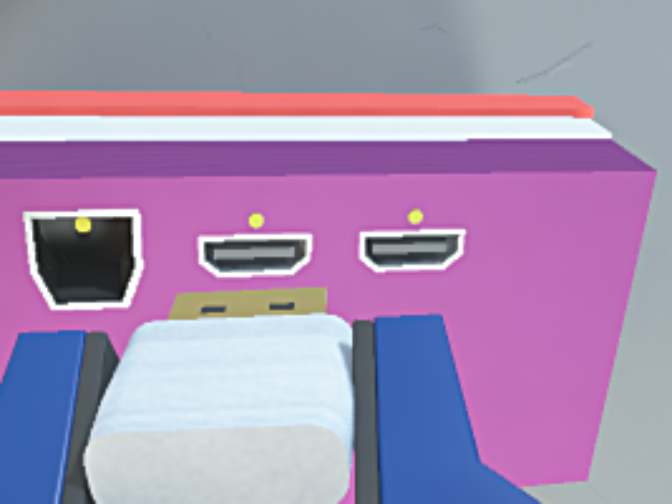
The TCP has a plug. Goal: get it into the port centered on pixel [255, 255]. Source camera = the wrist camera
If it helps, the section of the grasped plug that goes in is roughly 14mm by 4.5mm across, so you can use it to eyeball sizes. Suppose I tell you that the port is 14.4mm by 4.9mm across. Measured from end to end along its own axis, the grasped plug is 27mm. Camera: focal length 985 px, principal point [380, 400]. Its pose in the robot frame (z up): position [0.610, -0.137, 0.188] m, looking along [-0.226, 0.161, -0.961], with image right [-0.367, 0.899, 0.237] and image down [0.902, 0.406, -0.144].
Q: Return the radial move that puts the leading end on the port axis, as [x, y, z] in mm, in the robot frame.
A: [5.9, 10.4, -8.4]

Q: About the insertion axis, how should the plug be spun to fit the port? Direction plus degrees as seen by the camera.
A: CW 7°

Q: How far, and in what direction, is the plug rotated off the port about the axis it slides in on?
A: 7 degrees counterclockwise

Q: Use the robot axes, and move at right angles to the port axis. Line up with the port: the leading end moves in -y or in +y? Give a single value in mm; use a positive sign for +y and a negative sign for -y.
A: 10.4

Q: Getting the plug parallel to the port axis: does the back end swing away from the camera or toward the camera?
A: away

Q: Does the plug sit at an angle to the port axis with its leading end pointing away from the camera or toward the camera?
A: away

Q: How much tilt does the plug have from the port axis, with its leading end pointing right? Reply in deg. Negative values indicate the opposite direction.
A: 13

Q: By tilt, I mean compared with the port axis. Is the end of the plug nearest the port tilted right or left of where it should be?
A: right

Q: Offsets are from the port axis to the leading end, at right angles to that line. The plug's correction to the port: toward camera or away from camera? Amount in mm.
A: Away from camera, 14.5 mm.

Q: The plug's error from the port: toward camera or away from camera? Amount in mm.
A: Toward camera, 14.5 mm.

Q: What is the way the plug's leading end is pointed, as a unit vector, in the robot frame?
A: [-0.65, -0.08, -0.76]

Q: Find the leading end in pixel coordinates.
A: [254, 310]

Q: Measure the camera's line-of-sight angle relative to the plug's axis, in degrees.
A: 26°

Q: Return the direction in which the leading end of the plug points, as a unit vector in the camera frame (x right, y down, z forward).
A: [-0.01, -0.50, 0.86]

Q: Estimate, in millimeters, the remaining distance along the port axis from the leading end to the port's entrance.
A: 43.0 mm

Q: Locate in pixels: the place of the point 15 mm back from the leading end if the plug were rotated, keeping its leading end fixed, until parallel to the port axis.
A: [281, 391]

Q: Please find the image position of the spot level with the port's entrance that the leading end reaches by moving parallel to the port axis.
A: [207, 163]
